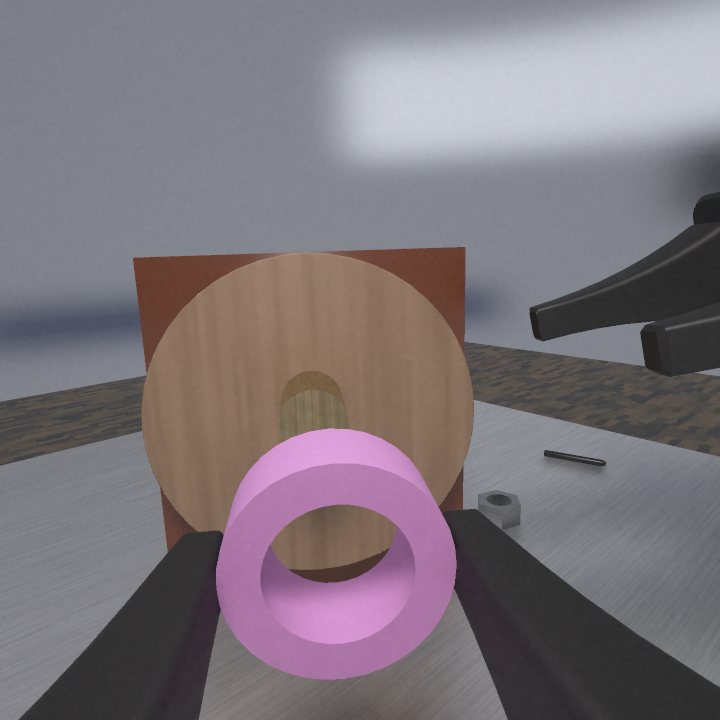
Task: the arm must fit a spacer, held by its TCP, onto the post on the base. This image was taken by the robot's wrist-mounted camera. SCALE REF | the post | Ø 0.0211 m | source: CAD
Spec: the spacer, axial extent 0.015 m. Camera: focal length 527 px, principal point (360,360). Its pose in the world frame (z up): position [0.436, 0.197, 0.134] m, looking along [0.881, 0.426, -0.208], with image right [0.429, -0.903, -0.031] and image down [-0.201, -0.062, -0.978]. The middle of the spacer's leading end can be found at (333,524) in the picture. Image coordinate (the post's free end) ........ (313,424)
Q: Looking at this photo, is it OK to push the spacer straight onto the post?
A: Not yet. Shift the spacer 2.2 mm left and 3.4 mm away from the camera. Then guide it straight on.
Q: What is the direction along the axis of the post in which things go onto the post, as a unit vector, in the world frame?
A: [0.85, 0.53, 0.00]
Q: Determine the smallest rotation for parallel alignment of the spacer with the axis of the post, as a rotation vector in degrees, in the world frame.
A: [0, 0, 0]
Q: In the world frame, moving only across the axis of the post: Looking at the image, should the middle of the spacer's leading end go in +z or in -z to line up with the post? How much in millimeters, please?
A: -z, 3.5 mm
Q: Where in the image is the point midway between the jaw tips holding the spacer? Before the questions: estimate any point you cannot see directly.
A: (335,544)
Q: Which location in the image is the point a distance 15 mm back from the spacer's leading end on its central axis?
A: (339,575)
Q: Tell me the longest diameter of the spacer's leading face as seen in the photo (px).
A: 203 px
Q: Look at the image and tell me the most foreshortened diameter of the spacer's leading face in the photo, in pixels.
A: 183 px
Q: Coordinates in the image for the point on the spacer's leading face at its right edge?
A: (431,512)
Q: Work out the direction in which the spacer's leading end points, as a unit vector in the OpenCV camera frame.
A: [-0.11, -0.20, 0.97]
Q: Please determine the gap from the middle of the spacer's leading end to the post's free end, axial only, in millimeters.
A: 65.5 mm
